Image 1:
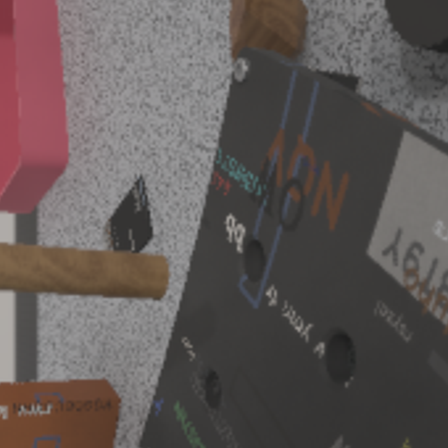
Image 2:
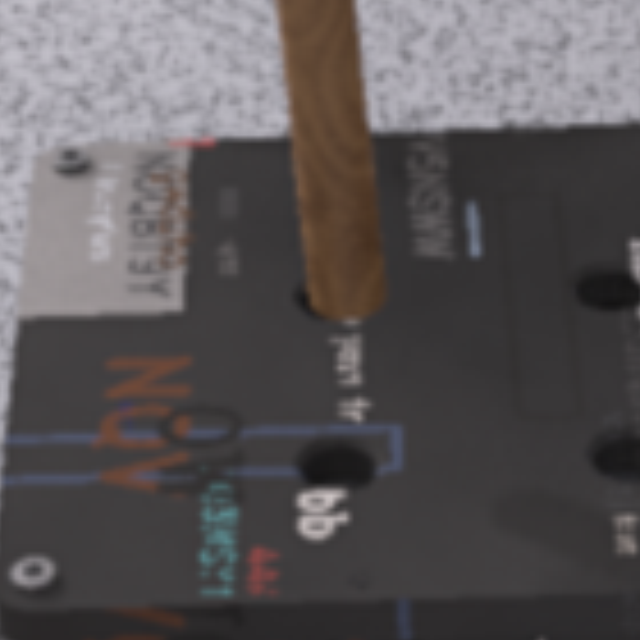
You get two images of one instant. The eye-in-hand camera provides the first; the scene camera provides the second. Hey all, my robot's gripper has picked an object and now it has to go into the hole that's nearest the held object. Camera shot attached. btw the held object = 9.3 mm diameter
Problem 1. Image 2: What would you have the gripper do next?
Tilt the object's tail end 3° right, pivoting on its tip. Shift the object 2 mm left and 3 mm closer to the camera. Then push it straight in.
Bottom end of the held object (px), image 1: (159, 277)
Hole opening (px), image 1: (250, 260)
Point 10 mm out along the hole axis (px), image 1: (211, 260)
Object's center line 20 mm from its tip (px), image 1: (66, 271)
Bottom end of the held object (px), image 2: (348, 297)
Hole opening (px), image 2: (339, 463)
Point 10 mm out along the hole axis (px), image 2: (336, 399)
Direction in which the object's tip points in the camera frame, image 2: [0.13, 0.81, 0.58]
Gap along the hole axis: 23 mm
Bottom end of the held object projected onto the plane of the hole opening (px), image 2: (355, 446)
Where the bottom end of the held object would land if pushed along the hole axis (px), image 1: (255, 276)
